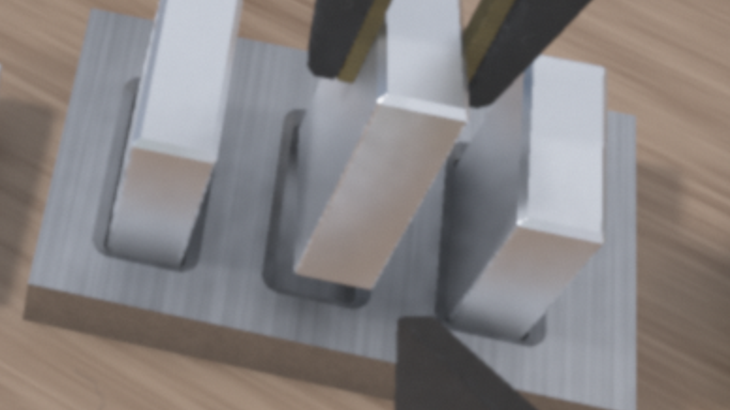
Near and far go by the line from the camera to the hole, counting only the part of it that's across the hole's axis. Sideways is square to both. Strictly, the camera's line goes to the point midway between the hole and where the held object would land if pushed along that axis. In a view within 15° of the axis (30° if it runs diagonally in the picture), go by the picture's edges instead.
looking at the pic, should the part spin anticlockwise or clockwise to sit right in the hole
clockwise

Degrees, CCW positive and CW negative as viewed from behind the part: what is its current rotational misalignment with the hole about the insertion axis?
2°

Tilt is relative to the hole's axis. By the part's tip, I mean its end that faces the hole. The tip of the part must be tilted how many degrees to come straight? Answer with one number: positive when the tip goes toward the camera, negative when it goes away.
-10°

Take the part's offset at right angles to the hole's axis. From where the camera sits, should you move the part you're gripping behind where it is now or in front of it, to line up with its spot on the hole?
Behind

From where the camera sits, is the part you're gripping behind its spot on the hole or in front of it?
In front
